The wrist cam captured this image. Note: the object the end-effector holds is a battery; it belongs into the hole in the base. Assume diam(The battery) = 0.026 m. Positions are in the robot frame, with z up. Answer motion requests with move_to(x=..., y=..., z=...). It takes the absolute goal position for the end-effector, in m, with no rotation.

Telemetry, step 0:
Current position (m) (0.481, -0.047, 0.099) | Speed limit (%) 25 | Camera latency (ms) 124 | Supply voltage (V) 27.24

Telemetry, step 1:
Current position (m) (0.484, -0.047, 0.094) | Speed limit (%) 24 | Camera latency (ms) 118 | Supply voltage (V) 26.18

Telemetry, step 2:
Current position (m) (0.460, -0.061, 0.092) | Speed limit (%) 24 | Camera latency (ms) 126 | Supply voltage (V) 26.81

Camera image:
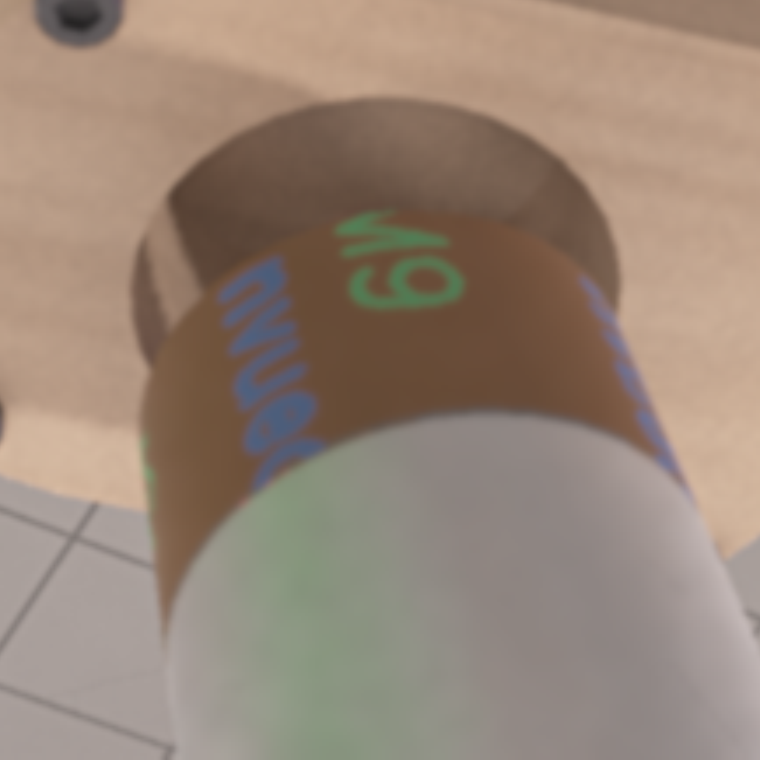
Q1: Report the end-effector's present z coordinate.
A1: 0.092

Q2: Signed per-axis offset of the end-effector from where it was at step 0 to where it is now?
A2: (-0.021, -0.014, -0.007)

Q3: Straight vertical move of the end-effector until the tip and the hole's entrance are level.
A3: move_to(x=0.460, y=-0.061, z=0.083)

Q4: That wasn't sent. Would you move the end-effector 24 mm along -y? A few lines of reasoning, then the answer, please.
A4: Now at (0.460, -0.061, 0.092)
Move by (0.000, -0.024, 0.000)
x: 0.460 + 0.000 = 0.460
y: -0.061 - 0.024 = -0.085
z: 0.092 + 0.000 = 0.092
=> move_to(x=0.460, y=-0.085, z=0.092)
